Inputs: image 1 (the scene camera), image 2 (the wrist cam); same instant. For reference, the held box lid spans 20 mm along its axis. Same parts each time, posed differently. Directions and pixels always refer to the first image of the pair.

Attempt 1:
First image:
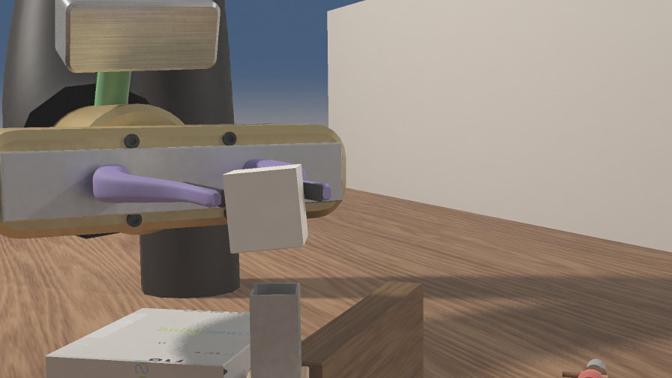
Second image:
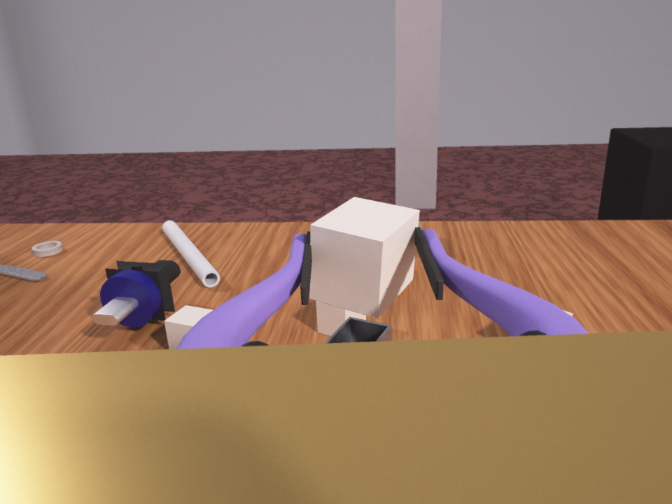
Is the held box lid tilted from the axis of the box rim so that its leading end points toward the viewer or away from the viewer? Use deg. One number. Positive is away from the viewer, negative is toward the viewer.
-1
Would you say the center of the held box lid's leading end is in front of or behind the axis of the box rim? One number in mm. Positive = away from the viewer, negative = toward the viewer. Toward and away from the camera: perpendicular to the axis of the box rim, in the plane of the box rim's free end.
-3
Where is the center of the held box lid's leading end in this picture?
(271, 244)
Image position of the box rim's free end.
(275, 288)

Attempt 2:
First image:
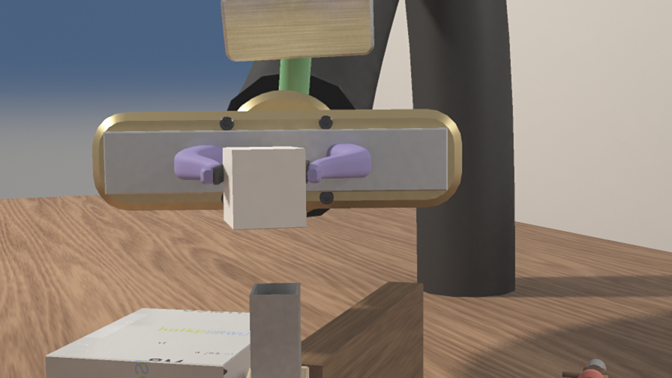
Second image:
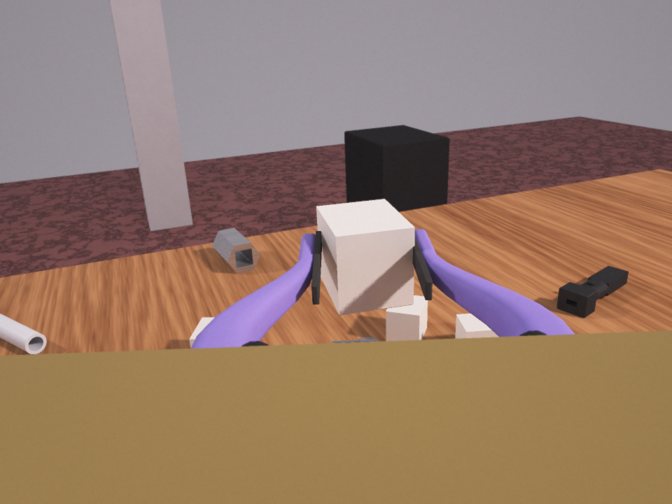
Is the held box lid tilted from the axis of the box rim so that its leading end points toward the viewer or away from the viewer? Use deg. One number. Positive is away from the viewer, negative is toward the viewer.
-1
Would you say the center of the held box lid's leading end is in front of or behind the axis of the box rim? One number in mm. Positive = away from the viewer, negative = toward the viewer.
-3
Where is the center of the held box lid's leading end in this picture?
(263, 224)
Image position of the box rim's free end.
(275, 288)

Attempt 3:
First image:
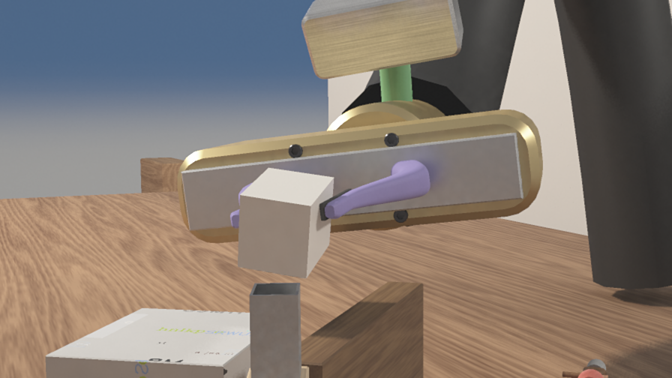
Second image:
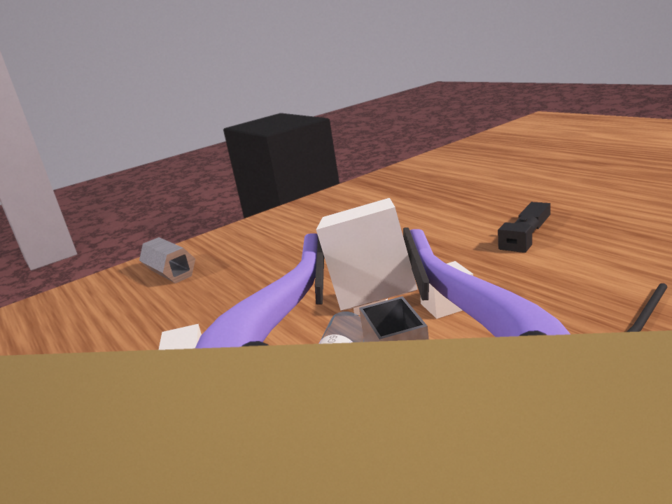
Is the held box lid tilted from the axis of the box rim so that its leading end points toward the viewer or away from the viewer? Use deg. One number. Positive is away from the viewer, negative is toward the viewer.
15
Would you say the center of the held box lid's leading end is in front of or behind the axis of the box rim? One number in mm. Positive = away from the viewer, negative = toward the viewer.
0
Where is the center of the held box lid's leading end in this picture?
(284, 256)
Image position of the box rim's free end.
(275, 288)

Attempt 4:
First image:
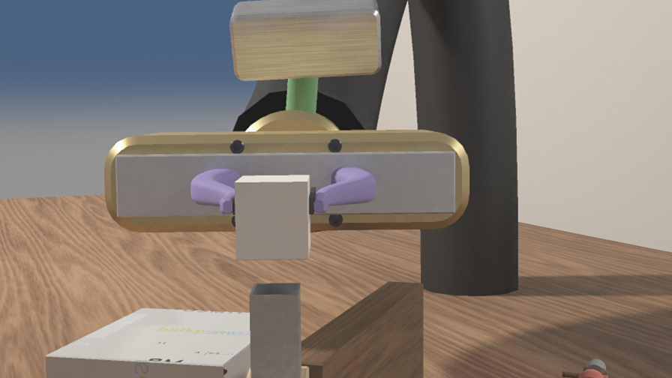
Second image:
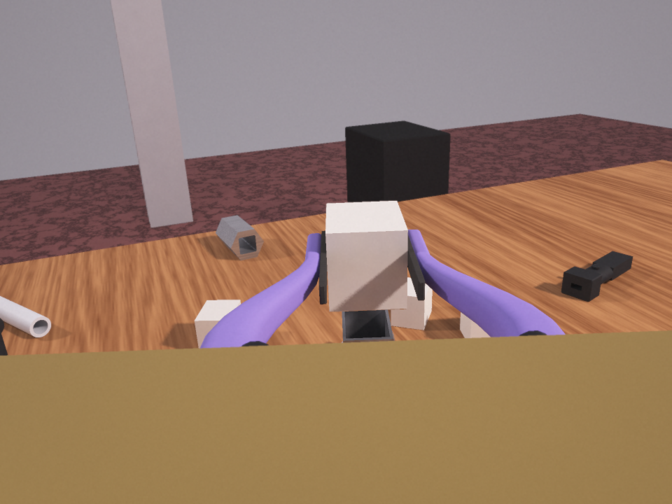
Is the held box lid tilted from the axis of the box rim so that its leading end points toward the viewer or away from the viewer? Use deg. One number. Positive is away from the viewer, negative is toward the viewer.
0
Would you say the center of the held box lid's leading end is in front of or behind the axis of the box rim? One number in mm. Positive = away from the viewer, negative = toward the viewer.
0
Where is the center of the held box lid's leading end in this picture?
(275, 253)
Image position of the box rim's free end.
(275, 288)

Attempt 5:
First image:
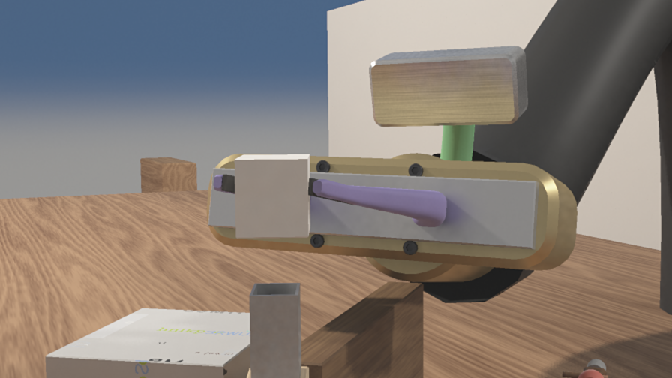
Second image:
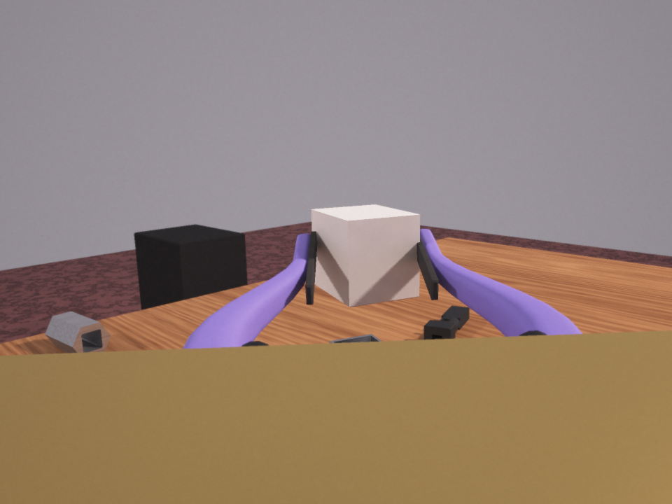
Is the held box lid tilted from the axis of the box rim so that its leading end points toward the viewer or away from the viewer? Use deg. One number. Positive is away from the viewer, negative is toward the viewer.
0
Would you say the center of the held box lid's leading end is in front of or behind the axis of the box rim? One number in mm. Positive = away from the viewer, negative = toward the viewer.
0
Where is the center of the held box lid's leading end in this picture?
(274, 232)
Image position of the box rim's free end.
(275, 288)

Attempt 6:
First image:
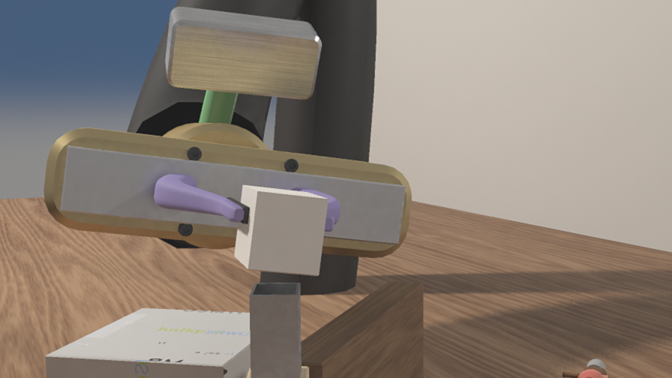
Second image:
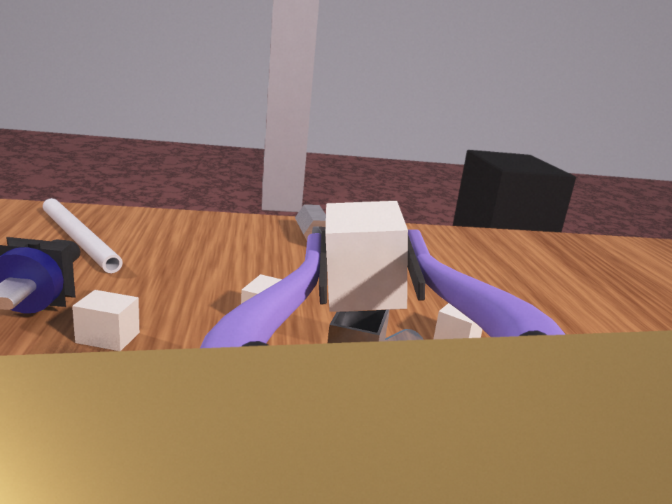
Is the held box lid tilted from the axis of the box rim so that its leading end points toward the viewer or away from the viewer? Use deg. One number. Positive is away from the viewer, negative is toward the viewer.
-2
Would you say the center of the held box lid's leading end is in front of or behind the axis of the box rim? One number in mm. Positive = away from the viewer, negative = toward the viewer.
-2
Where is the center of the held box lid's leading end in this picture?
(274, 266)
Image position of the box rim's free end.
(275, 288)
